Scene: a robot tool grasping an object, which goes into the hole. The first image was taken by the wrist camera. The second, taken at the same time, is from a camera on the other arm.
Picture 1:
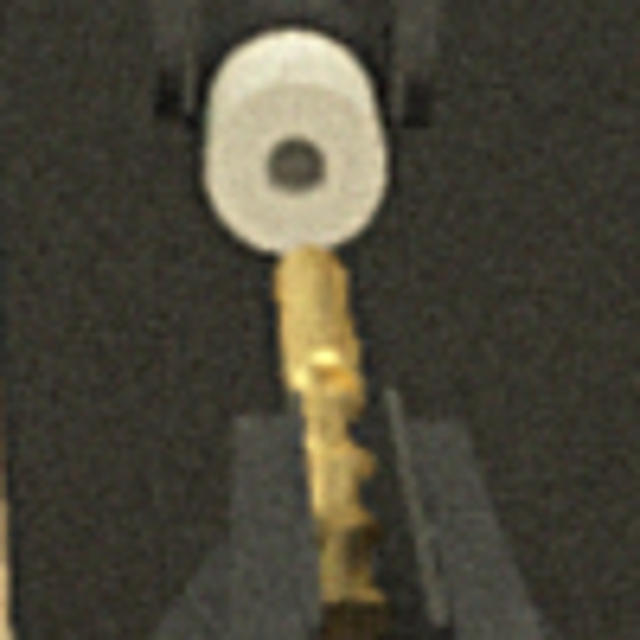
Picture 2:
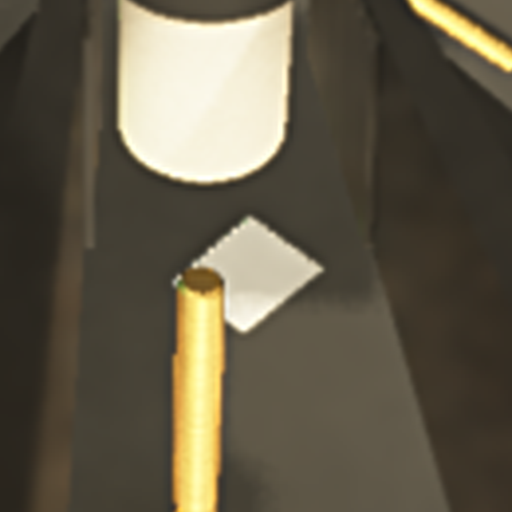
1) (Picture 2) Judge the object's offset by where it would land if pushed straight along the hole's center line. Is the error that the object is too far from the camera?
Yes
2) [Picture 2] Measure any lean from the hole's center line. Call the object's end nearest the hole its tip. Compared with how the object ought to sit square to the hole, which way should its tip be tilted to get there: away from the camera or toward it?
Toward it
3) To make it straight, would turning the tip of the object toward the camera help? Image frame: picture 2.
Yes
